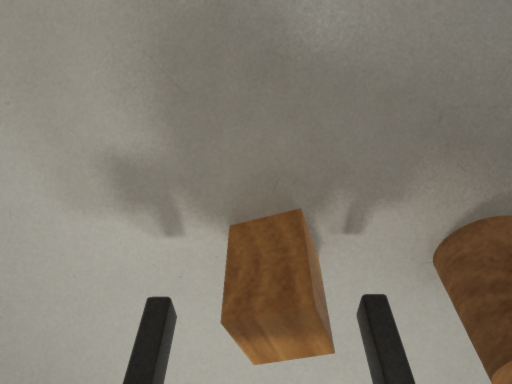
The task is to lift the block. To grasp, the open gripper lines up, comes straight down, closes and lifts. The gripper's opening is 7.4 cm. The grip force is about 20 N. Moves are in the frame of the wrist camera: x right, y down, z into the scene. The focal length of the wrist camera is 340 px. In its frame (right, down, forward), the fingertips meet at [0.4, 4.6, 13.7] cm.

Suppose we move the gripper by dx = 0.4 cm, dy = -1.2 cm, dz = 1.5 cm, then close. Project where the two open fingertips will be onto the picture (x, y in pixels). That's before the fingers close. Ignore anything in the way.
[191, 268] and [357, 266]

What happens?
It's held firmly, and lifts cleanly.
